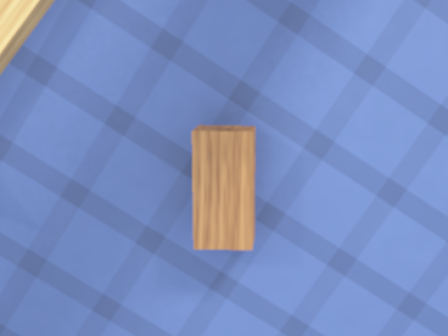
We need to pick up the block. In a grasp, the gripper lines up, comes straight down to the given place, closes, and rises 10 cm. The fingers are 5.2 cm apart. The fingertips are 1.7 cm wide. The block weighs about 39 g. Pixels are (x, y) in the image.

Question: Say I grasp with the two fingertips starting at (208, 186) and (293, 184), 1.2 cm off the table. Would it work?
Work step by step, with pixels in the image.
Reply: Way in: a finger hits the block at (205, 202).
Answer: No.
